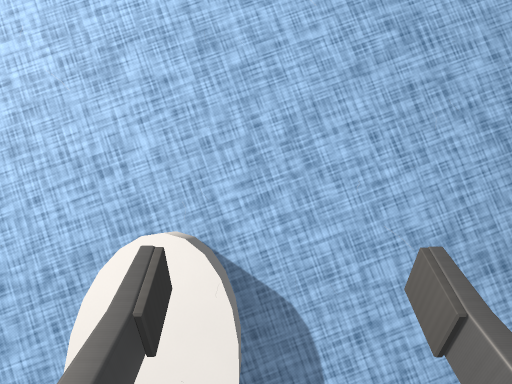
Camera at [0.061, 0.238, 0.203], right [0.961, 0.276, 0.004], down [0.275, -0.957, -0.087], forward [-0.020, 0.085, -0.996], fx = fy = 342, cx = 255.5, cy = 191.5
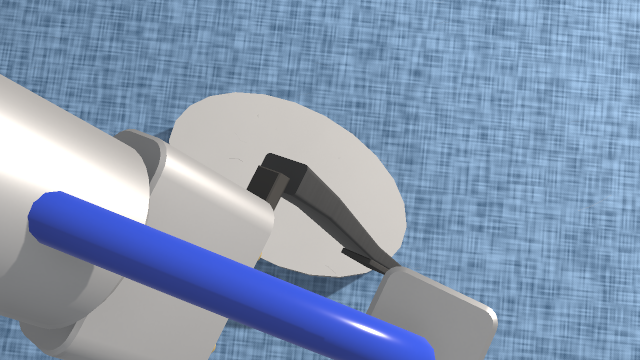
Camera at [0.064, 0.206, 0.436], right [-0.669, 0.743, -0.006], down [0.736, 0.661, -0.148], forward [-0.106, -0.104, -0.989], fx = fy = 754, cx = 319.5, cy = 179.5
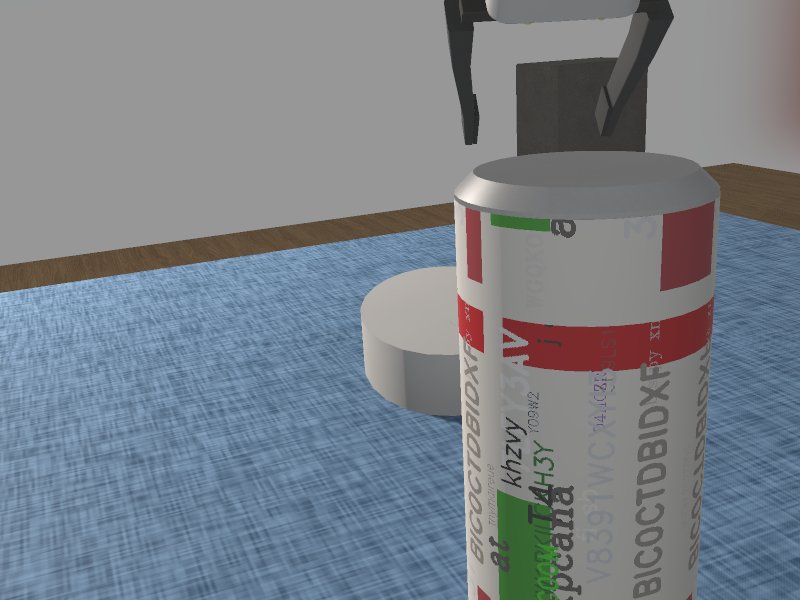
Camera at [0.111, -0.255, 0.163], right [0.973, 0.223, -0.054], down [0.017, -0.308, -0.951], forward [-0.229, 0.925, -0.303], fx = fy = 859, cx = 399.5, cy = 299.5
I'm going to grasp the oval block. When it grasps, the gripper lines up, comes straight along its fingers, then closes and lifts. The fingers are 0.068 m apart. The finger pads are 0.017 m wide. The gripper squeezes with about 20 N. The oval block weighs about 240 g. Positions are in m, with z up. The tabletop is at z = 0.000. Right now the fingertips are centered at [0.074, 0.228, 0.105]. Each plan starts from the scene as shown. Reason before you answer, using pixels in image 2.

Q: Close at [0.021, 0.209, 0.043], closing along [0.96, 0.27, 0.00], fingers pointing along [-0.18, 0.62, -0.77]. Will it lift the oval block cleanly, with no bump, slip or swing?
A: Open fingertips: [356, 294] and [412, 176]
Their height above the table: 0.043 m
Way in: clear.
Between the pads: nothing. They close 0.012 m short of it.
Answer: No

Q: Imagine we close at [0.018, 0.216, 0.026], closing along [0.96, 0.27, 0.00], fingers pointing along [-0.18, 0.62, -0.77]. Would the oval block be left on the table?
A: Open fingertips: [367, 297] and [421, 185]
Their height above the table: 0.026 m
Way in: clear.
The fingers overlap it by 0.010 m from their tips.
They meet a corner or a slope.
That's too steep for friction to hold.
Answer: Yes.
